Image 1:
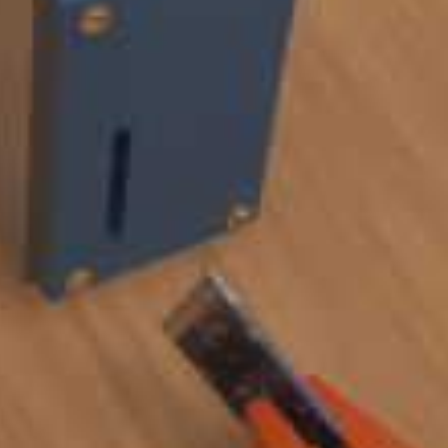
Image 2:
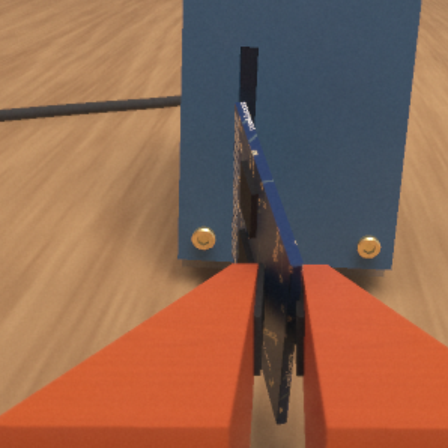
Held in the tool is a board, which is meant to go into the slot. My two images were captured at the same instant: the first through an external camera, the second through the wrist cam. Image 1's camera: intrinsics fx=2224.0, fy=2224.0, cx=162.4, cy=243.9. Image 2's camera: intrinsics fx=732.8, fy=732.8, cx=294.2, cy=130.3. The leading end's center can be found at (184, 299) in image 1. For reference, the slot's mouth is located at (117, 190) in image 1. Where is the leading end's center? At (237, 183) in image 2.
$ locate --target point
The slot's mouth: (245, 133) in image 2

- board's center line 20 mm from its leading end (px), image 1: (256, 386)
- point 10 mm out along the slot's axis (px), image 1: (143, 230)
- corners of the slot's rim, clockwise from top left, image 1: (114, 132), (132, 126), (121, 243), (104, 249)
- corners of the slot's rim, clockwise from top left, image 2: (240, 46), (258, 47), (250, 215), (233, 214)
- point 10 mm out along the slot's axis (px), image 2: (242, 149)
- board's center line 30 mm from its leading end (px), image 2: (279, 323)
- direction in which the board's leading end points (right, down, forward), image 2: [-0.25, -0.59, 0.77]
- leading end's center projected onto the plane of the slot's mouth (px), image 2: (245, 138)
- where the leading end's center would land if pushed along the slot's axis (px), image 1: (117, 193)
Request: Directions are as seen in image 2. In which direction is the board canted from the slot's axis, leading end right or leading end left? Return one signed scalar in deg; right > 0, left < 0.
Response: -17
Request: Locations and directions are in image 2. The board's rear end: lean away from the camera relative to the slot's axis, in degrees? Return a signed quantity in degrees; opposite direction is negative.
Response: 18
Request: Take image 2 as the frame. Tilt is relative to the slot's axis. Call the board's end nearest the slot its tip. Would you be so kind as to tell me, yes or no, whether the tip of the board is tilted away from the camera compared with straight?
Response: No
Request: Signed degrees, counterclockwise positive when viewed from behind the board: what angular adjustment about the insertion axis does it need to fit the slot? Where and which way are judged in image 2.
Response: -3
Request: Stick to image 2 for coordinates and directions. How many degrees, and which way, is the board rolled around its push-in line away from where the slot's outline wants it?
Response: 3° counterclockwise.
